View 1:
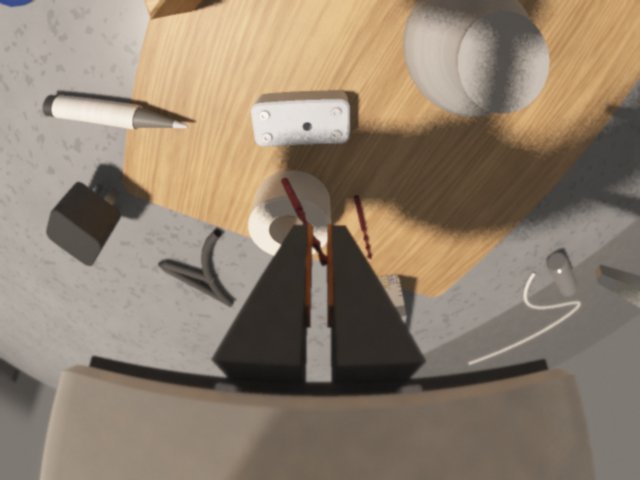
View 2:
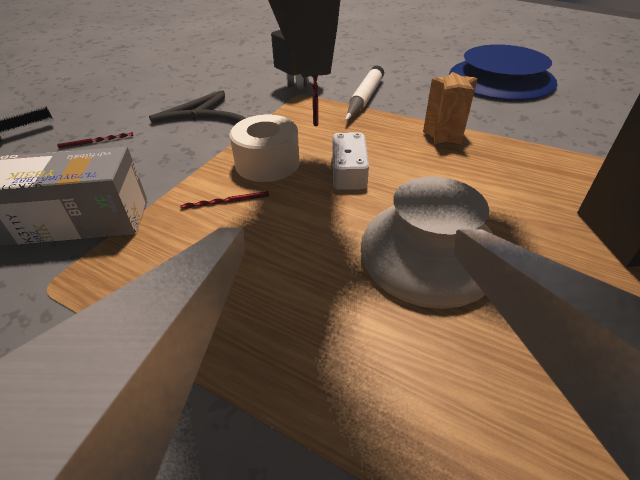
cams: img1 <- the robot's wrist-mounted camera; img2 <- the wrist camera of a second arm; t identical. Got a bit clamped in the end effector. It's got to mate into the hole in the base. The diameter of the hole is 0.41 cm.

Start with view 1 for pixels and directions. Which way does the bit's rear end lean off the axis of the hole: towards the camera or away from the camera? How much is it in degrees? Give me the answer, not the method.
towards, 4.8°
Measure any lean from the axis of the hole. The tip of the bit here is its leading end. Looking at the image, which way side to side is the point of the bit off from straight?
Left
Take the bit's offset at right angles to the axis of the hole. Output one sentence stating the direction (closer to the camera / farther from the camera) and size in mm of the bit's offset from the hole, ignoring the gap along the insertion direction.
The bit is 20 mm farther from the camera.
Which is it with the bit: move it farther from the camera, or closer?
Move it closer to the camera, 20 mm.
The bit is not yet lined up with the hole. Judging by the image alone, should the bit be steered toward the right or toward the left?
Toward the right
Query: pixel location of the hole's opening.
(307, 126)
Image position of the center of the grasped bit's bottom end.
(284, 180)
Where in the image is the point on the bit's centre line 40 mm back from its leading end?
(316, 244)
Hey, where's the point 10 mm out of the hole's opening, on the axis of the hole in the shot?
(306, 136)
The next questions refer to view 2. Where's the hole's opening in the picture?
(348, 151)
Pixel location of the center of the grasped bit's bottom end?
(315, 124)
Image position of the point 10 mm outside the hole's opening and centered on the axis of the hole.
(348, 135)
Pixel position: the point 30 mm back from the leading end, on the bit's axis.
(314, 83)
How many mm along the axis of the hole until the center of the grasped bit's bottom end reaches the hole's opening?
12 mm
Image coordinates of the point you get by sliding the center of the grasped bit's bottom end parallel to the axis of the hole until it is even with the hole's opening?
(316, 142)
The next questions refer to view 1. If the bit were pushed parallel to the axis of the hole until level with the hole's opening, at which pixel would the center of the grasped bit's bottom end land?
(286, 166)
